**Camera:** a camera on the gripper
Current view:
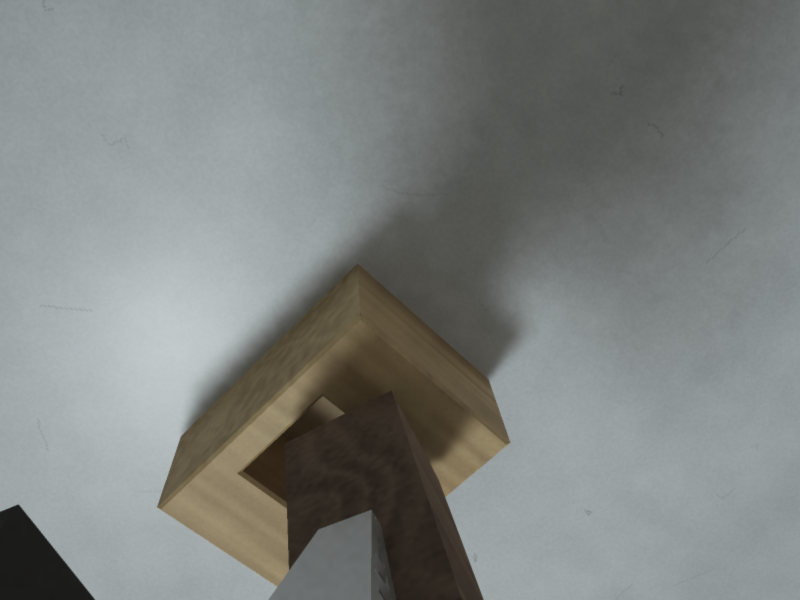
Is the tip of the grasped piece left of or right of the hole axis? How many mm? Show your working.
Tip at x=363, y=462, hole at x=326, y=469
Gap along the axis ≈ 4.9 mm
Pushed straight in, it lands at x=363, y=447
Its miss has a component of 37.4 px right
Scale that way ≈ 4.92 px/mm
Offset = 37.4 / 4.92 = 7.6 mm
So: 7.6 mm right

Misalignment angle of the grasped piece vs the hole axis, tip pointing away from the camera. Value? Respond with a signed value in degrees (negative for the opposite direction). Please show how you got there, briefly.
If it were straight, the grasped piece would be seen about 36° from end-on
It's seen about 32° from end-on
Its back end leans 36 - 32 = 4° toward the camera, so its tip points away from the camera
So: 4

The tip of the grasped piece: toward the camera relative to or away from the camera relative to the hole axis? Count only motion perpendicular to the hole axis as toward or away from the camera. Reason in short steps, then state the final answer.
Tip at x=363, y=462, hole at x=326, y=469
Gap along the axis ≈ 4.9 mm
Pushed straight in, it lands at x=363, y=447
Its miss has a component of 21.0 px toward the camera
Scale that way ≈ 4.07 px/mm
Offset = 21.0 / 4.07 = 5.2 mm
So: Toward

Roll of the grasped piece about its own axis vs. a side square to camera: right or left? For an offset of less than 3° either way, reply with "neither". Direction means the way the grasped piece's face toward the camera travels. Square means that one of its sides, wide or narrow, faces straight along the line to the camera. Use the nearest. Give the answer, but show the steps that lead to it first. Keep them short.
Across its tip, its midline runs from x=312, y=487 to x=415, y=436
Square to the camera, that would run from x=306, y=475 to x=420, y=449
So it's rolled about 15° left
So: Left

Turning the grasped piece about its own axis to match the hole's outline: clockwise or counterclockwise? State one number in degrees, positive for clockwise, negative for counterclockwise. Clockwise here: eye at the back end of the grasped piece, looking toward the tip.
-21

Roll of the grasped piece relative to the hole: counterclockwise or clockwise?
Clockwise

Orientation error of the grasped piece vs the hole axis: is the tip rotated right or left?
Left
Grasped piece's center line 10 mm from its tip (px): x=370, y=490
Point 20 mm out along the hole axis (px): x=323, y=536
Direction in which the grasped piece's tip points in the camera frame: [-0.16, -0.32, 0.93]
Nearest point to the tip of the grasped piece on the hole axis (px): x=325, y=484
